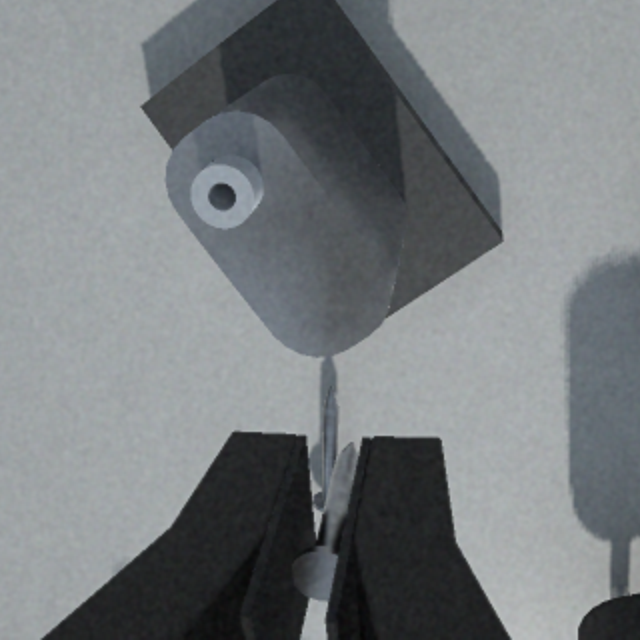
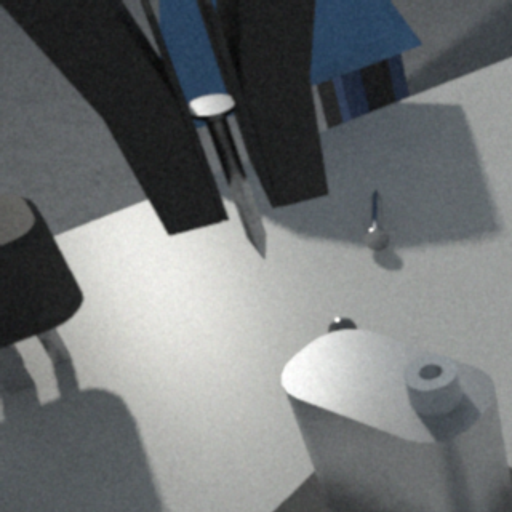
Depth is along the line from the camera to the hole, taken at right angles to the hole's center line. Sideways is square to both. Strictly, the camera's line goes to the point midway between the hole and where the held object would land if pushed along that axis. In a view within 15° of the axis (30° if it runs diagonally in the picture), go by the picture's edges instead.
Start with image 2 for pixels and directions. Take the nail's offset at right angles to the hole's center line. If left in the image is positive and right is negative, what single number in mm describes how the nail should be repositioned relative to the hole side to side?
-22.0 mm
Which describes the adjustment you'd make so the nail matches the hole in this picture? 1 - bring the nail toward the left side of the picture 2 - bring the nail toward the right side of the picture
2
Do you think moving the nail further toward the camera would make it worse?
No
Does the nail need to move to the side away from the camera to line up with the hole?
No
